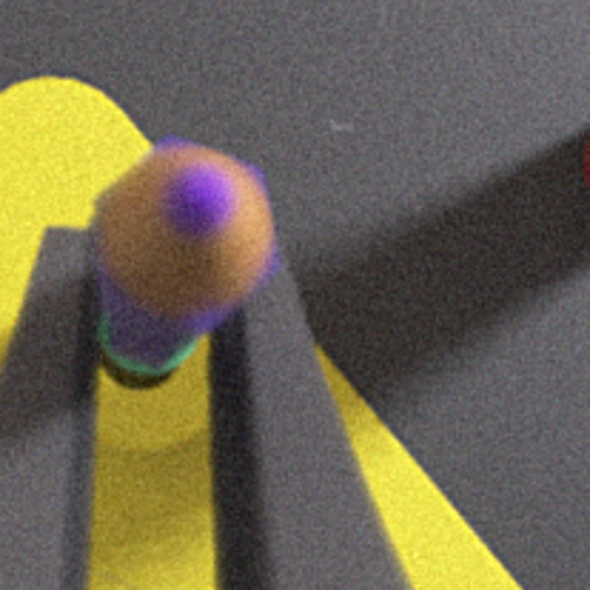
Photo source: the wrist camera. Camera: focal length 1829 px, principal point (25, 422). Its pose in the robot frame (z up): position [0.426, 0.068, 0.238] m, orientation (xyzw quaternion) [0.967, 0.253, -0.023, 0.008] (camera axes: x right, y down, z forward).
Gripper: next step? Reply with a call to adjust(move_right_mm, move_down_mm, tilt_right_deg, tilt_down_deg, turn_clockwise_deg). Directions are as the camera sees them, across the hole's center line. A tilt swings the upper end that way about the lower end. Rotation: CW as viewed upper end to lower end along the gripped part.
adjust(0.0, 0.2, 0, 0, 0)
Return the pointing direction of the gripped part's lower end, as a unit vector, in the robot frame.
[0.00, 0.00, -1.00]
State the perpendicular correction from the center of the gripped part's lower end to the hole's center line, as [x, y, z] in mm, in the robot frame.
[0.0, -0.2, 0.0]
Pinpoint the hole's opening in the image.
(140, 347)
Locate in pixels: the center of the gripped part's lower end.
(148, 325)
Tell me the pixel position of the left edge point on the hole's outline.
(96, 347)
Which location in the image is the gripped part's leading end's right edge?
(186, 325)
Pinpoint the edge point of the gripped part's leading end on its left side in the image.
(111, 325)
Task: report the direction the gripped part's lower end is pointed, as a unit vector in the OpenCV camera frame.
[0.05, 0.00, 1.00]
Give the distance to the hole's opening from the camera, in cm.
19.7 cm
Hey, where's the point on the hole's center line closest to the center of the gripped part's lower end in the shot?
(148, 327)
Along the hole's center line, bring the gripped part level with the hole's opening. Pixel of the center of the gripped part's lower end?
(140, 345)
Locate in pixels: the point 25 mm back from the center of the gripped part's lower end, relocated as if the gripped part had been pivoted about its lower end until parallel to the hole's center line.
(156, 307)
